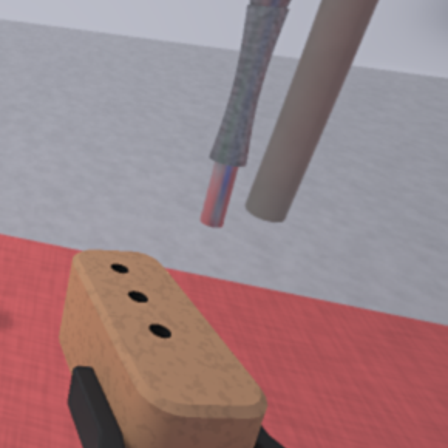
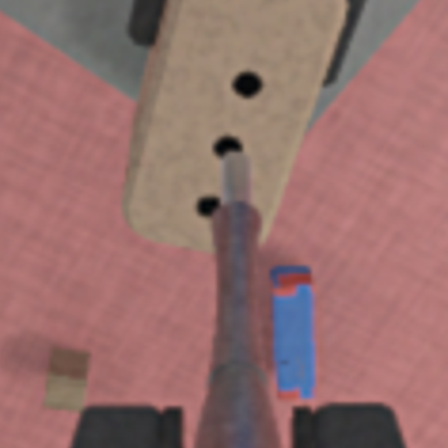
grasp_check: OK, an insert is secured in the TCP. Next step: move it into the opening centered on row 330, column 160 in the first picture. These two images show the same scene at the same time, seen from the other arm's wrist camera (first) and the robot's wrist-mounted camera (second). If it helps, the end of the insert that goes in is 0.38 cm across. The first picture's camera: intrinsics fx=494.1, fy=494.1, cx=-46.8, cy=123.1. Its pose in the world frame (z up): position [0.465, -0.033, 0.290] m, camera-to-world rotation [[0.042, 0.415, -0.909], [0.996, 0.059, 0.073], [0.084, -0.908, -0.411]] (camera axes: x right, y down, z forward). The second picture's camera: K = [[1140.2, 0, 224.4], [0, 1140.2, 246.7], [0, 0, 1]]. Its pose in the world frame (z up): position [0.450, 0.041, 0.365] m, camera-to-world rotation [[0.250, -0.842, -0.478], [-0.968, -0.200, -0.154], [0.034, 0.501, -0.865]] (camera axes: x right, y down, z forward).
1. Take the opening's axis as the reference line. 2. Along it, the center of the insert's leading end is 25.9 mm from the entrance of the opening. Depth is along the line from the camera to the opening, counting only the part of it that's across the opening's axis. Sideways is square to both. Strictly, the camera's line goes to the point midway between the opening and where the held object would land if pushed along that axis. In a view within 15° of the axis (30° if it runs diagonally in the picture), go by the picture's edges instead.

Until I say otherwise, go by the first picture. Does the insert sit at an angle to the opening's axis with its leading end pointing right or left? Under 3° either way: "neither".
neither
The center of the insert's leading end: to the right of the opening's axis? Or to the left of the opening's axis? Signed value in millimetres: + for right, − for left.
3.8
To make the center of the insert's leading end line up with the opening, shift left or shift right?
left
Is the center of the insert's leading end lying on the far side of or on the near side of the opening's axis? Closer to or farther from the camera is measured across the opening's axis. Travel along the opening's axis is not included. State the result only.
near side
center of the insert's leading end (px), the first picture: (210, 223)
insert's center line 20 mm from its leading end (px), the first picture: (239, 116)
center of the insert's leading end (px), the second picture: (236, 163)
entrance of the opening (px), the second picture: (247, 84)
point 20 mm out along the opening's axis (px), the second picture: (249, 161)
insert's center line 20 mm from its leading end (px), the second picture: (236, 265)
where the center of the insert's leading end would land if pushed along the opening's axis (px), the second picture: (235, 62)
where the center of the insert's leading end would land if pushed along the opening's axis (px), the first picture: (179, 342)
